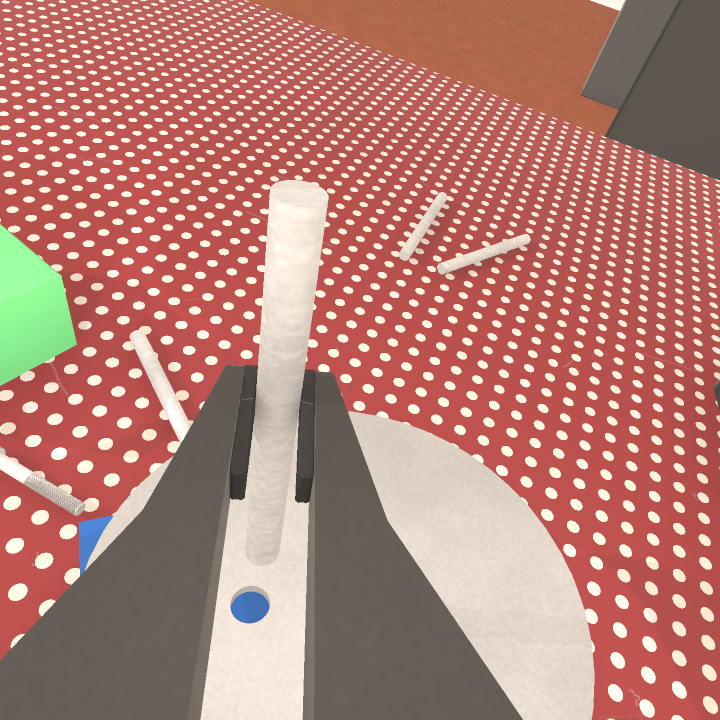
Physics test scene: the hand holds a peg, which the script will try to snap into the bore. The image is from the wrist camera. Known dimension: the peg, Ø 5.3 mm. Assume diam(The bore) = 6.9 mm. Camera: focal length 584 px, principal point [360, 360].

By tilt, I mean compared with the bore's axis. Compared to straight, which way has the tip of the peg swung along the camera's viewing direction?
Away from the camera
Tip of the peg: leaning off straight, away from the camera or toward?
Away
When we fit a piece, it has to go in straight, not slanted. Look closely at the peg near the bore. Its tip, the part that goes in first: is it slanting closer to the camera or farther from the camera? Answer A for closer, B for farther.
B
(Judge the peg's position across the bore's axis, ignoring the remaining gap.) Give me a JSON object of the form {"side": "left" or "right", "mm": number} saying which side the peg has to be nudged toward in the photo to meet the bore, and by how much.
{"side": "left", "mm": 1.5}
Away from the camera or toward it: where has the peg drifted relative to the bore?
Toward it
